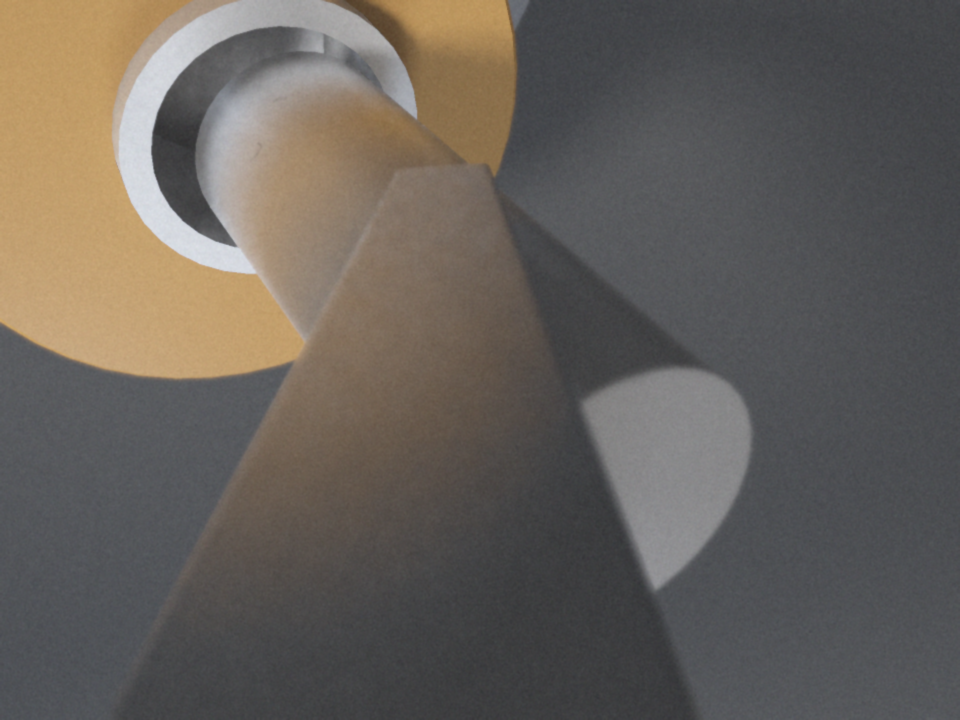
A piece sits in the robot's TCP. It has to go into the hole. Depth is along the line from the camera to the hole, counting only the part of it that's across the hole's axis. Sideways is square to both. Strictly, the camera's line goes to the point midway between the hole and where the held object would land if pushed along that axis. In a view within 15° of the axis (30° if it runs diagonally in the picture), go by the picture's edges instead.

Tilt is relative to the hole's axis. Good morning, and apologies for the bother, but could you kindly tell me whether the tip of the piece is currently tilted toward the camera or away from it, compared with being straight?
Away
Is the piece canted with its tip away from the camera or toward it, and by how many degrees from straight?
Tip away from the camera, 1.6°
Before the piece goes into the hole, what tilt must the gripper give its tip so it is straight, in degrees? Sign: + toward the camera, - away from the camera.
+1.6°
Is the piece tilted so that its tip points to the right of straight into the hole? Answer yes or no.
no
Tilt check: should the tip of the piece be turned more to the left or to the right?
right
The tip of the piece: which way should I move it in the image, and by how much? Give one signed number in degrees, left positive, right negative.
-5.3°
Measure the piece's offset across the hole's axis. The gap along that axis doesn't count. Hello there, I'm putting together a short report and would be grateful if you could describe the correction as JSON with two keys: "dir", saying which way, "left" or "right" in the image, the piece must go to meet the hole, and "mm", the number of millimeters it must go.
{"dir": "left", "mm": 1.5}
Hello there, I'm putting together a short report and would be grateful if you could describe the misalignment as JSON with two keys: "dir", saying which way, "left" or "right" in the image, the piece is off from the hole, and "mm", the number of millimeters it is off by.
{"dir": "right", "mm": 1.5}
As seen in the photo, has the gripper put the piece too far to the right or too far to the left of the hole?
It has put it too far to the right.
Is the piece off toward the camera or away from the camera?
away from the camera
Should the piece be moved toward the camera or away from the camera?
toward the camera
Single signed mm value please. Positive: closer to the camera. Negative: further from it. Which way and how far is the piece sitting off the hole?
-0.7
